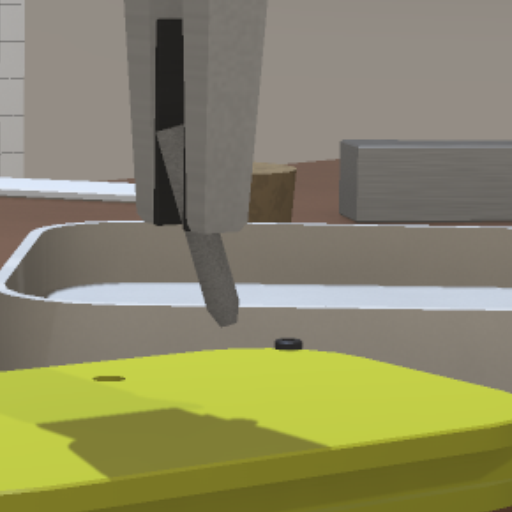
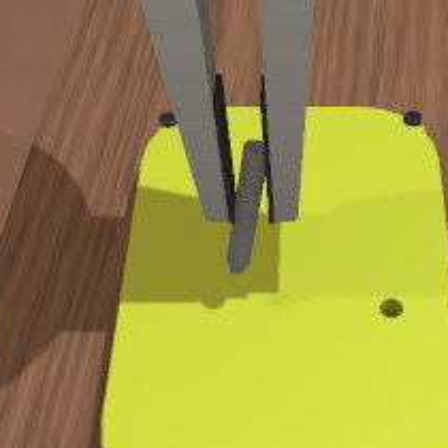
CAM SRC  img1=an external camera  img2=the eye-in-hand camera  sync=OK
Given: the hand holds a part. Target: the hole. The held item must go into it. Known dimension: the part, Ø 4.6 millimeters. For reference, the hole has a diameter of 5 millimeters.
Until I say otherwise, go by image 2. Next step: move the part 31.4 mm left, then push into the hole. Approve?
No. That move goes the wrong way. Tilt the part's tail end 11 deg left and 13 deg toward the camera, pivoting on its tip. Shift the part 31.4 mm right. Then guide it straight in.
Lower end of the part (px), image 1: [228, 324]
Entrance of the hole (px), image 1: [109, 378]
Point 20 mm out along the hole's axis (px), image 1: [110, 245]
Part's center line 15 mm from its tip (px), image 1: [198, 220]
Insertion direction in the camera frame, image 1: [-0.03, 0.99, 0.12]
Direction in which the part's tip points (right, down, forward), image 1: [0.26, 0.96, 0.10]
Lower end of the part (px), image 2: [236, 270]
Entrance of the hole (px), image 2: [391, 308]
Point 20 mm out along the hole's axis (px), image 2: [398, 247]
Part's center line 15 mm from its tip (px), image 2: [246, 208]
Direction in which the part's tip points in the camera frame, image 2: [-0.19, 0.71, 0.68]
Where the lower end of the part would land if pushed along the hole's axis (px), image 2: [241, 307]
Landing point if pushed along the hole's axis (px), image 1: [227, 413]

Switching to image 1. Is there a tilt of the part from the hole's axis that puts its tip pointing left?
No

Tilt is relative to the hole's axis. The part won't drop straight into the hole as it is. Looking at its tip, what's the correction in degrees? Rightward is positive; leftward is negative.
-17°

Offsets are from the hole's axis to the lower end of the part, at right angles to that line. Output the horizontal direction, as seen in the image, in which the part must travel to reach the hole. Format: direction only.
left

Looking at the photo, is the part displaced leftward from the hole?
No
